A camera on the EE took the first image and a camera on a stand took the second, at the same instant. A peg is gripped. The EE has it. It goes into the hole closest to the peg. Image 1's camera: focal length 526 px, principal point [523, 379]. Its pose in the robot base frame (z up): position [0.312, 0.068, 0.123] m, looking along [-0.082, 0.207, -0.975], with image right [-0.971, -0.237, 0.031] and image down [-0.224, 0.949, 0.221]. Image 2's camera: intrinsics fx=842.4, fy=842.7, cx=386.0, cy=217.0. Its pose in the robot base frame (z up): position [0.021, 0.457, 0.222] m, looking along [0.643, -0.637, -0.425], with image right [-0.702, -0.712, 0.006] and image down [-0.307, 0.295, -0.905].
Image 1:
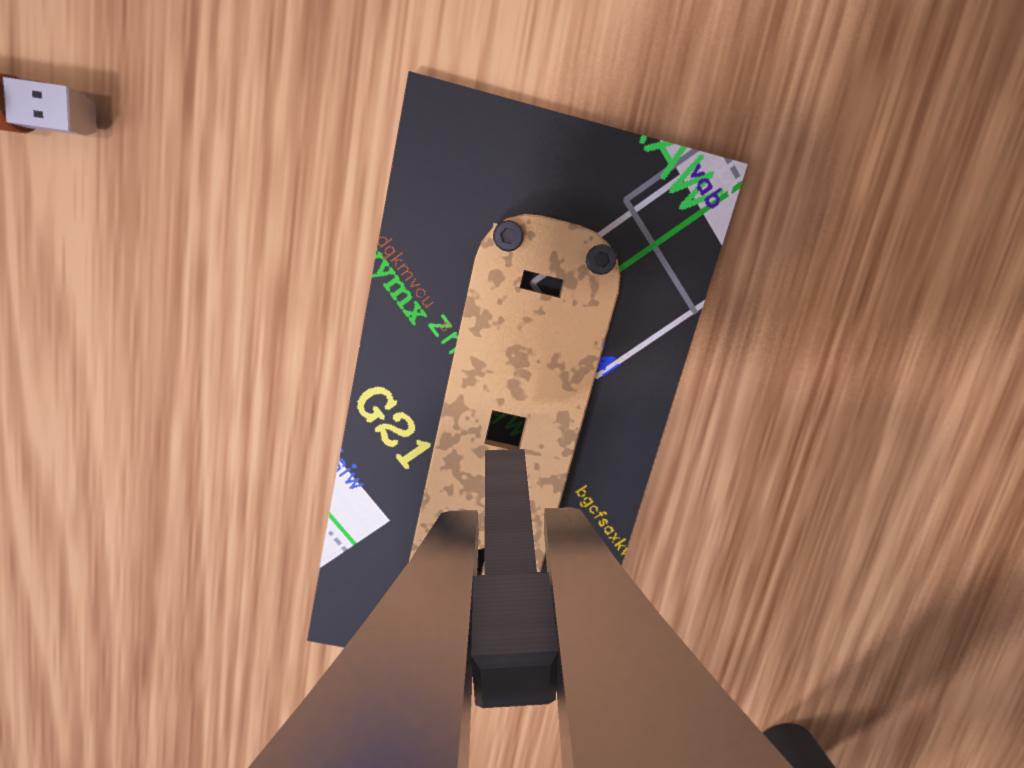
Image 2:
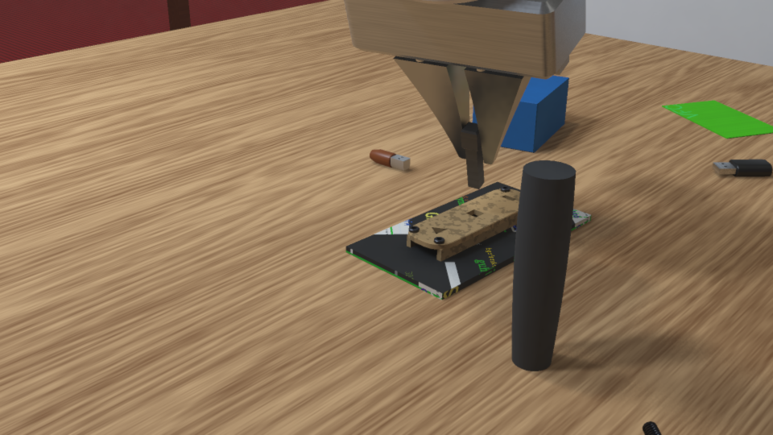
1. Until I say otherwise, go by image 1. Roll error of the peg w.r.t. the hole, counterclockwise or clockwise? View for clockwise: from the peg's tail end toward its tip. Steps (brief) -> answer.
Across its tip, its midline runs from [485, 465] to [524, 463]
Matched to the hole, that would run from [486, 461] to [523, 467]
So it's rolled about 14° counterclockwise
So: Counterclockwise

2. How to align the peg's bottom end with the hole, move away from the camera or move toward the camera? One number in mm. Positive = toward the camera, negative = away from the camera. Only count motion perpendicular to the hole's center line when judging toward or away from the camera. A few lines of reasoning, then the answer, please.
Image 1: tip at [505, 464], hole at [505, 431]
Image 2: tip at [476, 184], hole at [475, 213]
Let g be the gap along the axis, d the offset away from image 1's camera, and s the offset to the right in image 1
s ≈ -0.1 mm
In image 1 it looks 6.1 mm out along the axis: 0.32 g + 0.95 d = 6.1
In image 2 it looks 16.6 mm out along the axis: 0.91 g - 0.38 d - 0.18 s = 16.6
Solving: g = 18.3 mm, d = 0.2 mm
So: 0.2

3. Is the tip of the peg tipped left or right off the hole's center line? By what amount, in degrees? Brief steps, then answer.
Tip at [505, 464]
30 mm back along its center line: [511, 607]
If it were straight, that would be at [504, 554]
The difference has a component of 8.1 px right
At about 7.69 px/mm, that's 8.1 / 7.69 = 1.1 mm
Its tail end leans asin(1.1 / 30) = 2° that way, so its tip points left
So: 2 degrees left

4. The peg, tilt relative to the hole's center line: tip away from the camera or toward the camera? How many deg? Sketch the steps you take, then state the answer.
If it were straight, the peg would be seen about 22° from end-on
It's seen about 39° from end-on
Its tail end leans 39 - 22 = 17° away from the camera, so its tip points toward the camera
So: 17 degrees toward
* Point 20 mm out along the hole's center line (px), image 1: [505, 466]
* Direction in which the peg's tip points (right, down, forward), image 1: [-0.06, -0.50, 0.87]
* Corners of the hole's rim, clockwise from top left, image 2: [465, 213], [474, 209], [484, 213], [476, 217]
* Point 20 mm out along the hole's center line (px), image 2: [476, 181]
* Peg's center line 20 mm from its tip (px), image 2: [474, 157]
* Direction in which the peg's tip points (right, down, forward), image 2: [0.12, 0.75, 0.65]
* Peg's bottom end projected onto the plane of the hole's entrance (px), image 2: [474, 213]
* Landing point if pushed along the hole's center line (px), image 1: [505, 432]

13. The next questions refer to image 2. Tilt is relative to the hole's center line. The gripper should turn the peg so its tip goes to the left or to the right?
So the tip goes to the left.

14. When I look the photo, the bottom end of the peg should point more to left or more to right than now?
left
